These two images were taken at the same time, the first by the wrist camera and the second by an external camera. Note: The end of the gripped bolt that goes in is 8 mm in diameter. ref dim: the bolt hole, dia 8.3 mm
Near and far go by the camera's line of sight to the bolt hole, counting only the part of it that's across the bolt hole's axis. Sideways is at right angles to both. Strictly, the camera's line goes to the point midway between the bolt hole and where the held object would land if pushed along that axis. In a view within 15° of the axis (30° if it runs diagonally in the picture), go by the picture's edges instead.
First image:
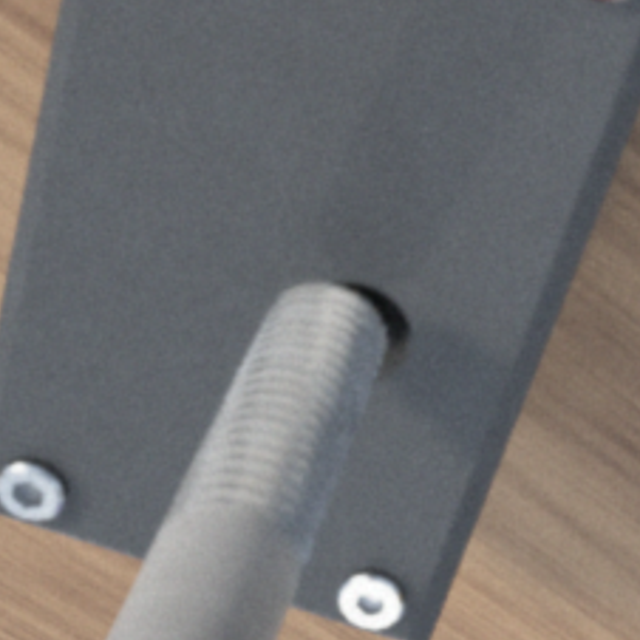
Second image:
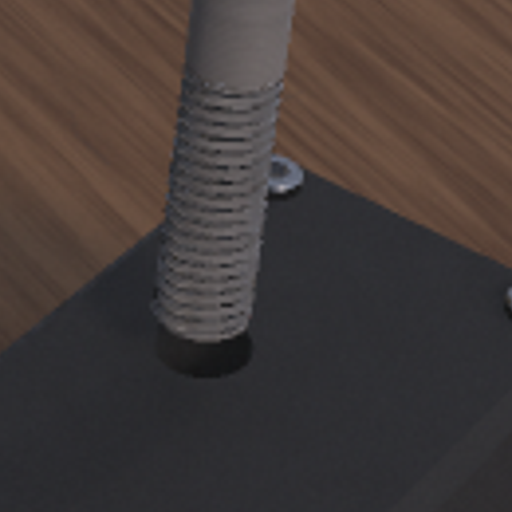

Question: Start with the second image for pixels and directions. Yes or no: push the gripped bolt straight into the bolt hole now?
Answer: No. Swing the gripped bolt's tail end 6° toward the viewer, pivoting on its tip. Shift the gripped bolt 3 mm away from the viewer. Then guide it straight in.
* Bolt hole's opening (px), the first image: (354, 333)
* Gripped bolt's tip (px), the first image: (328, 331)
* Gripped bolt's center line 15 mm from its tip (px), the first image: (267, 469)
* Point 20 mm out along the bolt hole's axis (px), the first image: (275, 488)
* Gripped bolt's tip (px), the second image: (200, 315)
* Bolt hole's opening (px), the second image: (202, 344)
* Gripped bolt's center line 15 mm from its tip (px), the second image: (222, 154)
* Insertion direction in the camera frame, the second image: [-0.10, 0.84, 0.53]
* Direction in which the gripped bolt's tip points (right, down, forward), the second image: [-0.12, 0.89, 0.45]
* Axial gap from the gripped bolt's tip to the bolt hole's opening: 6 mm
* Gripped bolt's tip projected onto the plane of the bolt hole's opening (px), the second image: (194, 369)
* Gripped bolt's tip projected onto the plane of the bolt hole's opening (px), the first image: (348, 294)
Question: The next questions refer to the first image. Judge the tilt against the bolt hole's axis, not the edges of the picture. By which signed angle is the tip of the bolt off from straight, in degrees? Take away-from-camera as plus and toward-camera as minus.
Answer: -5°
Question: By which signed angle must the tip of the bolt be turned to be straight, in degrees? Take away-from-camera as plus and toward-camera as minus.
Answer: +5°
